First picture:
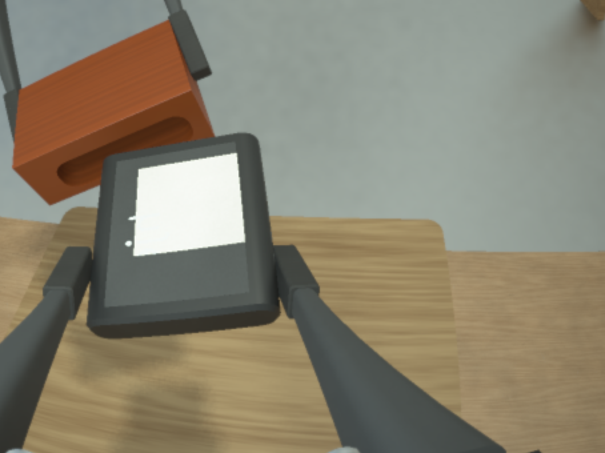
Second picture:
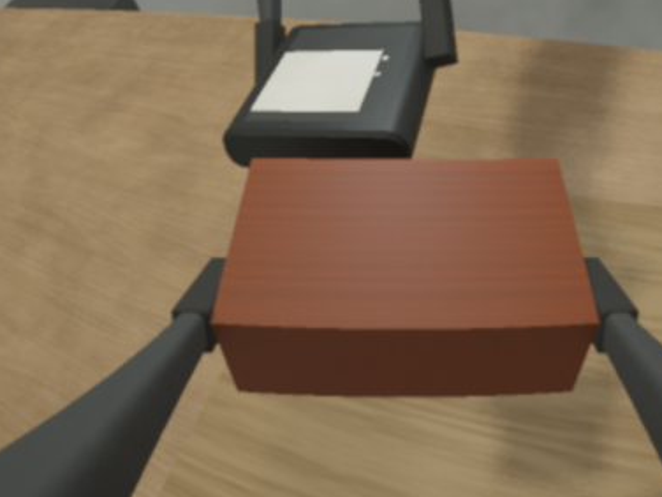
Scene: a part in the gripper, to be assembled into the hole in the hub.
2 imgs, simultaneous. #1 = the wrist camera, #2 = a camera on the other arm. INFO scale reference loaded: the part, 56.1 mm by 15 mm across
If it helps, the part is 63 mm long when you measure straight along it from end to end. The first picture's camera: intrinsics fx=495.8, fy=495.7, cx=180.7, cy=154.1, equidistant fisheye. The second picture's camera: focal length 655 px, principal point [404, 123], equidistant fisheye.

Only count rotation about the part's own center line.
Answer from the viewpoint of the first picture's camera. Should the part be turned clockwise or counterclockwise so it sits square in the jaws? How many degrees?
14° clockwise
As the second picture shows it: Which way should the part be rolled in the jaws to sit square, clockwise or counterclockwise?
counterclockwise
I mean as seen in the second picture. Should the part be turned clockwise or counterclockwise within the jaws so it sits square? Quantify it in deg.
14° counterclockwise
